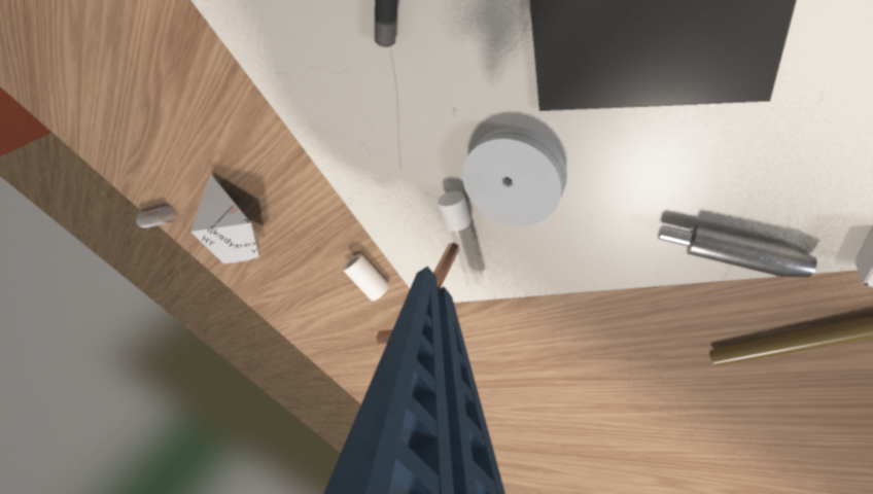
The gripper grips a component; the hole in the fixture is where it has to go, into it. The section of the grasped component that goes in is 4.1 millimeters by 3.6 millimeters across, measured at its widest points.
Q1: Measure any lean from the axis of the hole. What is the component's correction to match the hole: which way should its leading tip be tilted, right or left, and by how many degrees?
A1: Right, 4 degrees
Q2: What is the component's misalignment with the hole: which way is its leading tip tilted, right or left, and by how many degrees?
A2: Left, 4 degrees
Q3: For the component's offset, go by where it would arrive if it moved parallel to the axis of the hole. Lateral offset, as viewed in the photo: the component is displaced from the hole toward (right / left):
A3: Left
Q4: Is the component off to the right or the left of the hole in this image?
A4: The left
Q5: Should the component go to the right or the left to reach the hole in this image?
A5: The right
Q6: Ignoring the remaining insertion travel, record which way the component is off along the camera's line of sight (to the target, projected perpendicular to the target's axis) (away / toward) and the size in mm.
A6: Toward, 2 mm
